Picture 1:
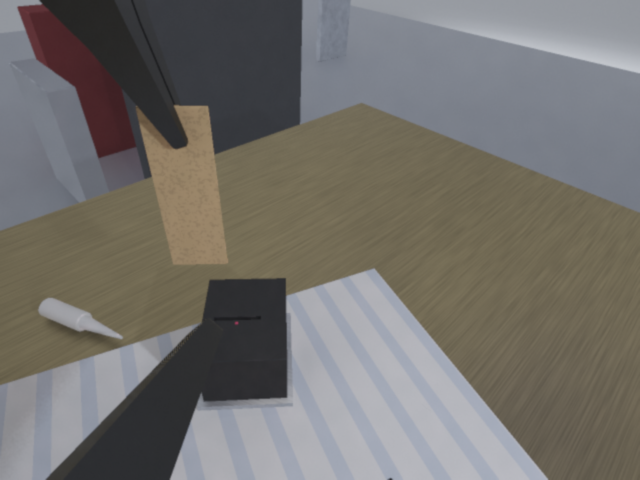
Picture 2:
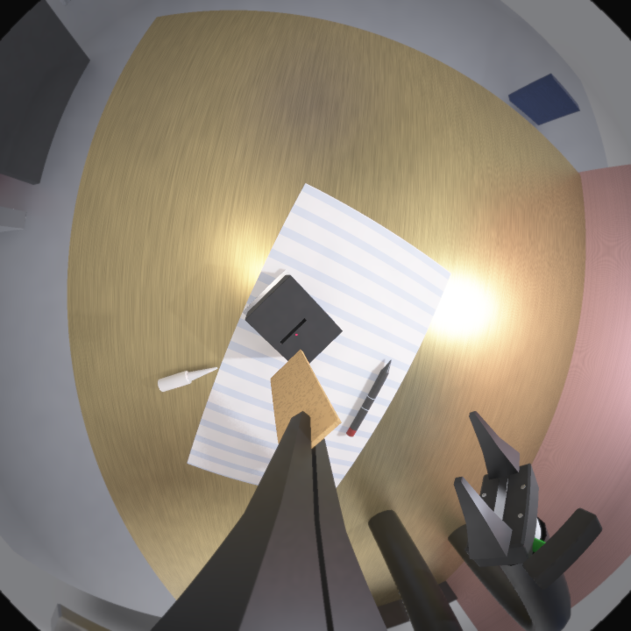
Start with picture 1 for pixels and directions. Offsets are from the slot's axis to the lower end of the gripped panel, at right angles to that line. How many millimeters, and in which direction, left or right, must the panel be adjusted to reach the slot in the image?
17.4 mm, right

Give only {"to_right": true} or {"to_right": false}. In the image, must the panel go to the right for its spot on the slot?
{"to_right": true}
